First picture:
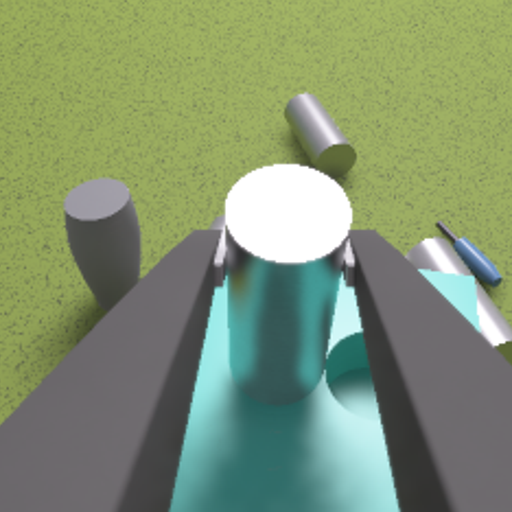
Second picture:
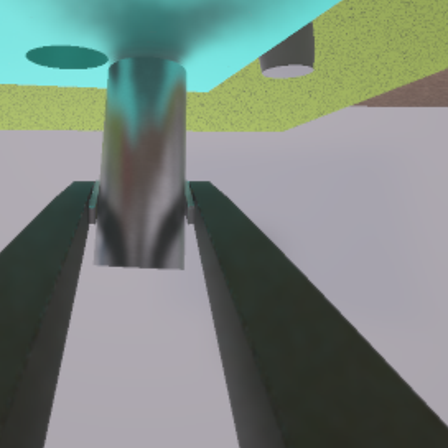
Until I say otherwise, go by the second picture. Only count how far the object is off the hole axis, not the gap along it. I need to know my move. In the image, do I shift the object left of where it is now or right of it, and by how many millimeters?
Left of it, 26.0 mm
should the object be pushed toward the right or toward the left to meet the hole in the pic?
toward the left
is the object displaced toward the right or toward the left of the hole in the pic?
toward the right
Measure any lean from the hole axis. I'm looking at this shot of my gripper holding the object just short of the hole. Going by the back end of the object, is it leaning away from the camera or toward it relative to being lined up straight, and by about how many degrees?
Toward the camera, 7°
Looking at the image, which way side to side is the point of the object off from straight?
Right
